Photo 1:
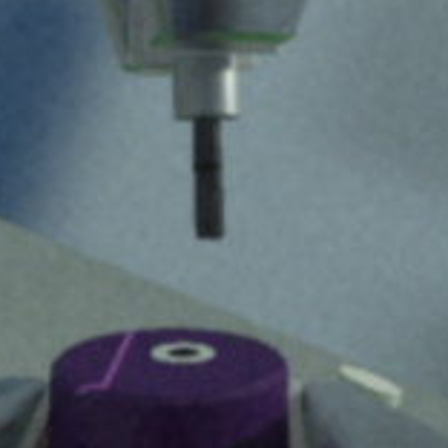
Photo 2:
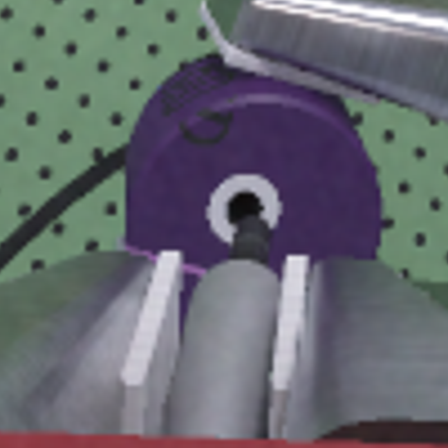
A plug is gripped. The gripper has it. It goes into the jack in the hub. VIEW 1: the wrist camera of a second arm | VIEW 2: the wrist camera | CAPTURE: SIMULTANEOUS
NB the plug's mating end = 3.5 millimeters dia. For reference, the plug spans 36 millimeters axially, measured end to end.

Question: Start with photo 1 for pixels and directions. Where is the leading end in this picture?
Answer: [210, 240]
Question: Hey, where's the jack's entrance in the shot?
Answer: [183, 352]
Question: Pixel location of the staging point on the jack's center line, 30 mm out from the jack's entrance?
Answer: [188, 82]
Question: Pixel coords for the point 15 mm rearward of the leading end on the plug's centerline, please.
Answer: [206, 109]
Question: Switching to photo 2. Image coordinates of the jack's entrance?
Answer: [244, 209]
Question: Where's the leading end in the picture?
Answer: [253, 232]
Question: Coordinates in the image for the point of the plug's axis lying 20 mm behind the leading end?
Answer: [232, 348]
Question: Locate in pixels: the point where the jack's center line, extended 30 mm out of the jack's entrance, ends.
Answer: [275, 373]
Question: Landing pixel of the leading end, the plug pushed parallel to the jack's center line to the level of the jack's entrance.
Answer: [242, 179]
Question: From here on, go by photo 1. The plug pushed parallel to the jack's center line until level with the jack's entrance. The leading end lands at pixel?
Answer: [208, 350]
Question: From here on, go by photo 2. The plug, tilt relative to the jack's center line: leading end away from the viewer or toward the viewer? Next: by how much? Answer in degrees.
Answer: 2° away
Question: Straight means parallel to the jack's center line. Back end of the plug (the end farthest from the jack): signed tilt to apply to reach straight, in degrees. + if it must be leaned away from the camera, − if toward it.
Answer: 2°
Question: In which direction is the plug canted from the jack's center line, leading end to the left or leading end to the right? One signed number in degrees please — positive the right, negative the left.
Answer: 9
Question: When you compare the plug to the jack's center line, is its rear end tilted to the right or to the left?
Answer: Left
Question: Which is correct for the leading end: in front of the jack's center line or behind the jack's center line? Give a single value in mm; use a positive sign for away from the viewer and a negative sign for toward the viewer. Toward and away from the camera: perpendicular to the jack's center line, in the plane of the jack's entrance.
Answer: -3
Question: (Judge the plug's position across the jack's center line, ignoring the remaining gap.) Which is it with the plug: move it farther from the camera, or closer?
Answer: Move it farther from the camera, 3 mm.
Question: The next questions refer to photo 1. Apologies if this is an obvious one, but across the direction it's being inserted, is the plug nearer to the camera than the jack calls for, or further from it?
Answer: further
